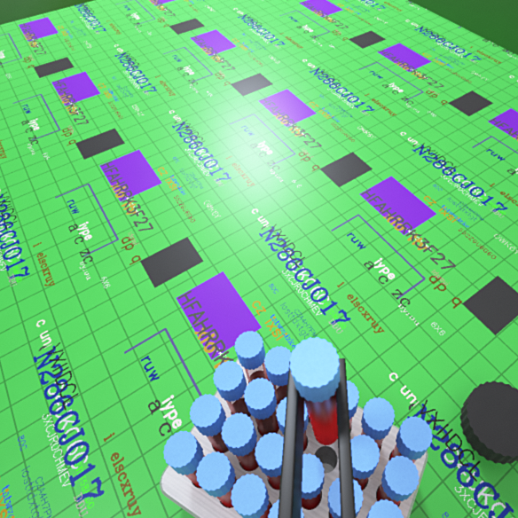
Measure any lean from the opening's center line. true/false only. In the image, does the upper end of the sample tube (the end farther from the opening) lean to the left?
true

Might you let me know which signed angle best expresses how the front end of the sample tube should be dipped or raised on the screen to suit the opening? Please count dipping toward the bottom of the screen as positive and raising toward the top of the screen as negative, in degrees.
+3.5°
